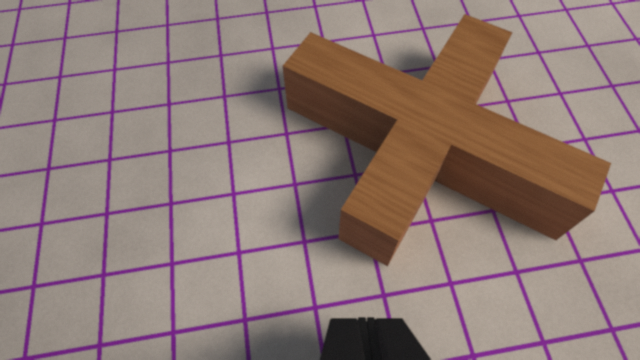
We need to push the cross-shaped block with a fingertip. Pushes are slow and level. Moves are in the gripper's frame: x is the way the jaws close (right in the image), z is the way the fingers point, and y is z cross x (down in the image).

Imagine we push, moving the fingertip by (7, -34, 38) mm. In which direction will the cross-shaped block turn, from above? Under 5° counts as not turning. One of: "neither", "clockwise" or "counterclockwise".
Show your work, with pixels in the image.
The push goes from (365, 343) to (380, 160).
In the image, it goes mostly up.
The center of mass is at (428, 132). Projected to the push's height, it's at (431, 123).
The push's line passes left of the center of mass.
Pushing up, left of the center of mass, turns it clockwise.
Answer: clockwise
